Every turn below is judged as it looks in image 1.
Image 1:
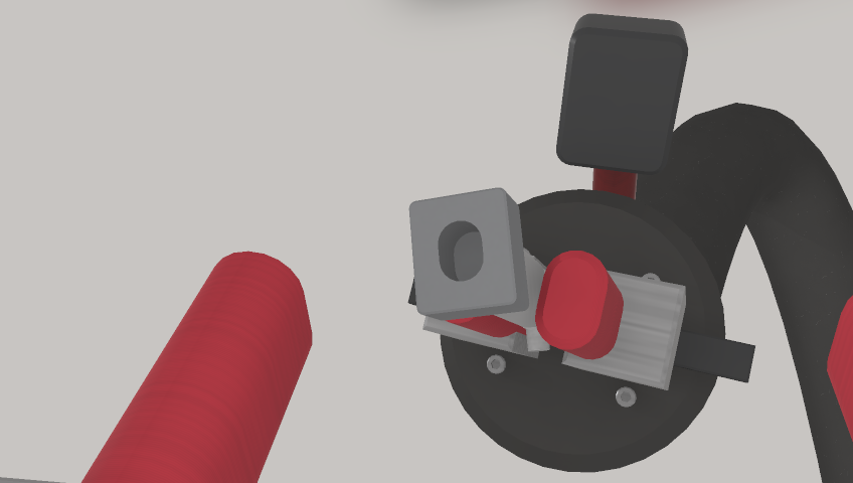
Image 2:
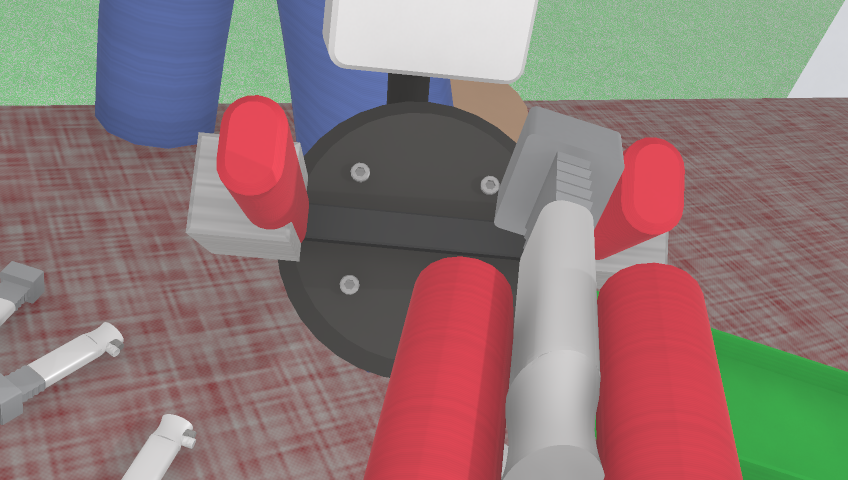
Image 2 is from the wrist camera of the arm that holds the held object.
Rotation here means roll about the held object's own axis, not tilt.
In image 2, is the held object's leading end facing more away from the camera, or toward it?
away
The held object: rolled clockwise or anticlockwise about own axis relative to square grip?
anticlockwise
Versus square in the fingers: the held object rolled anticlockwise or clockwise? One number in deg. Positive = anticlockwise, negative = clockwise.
+19
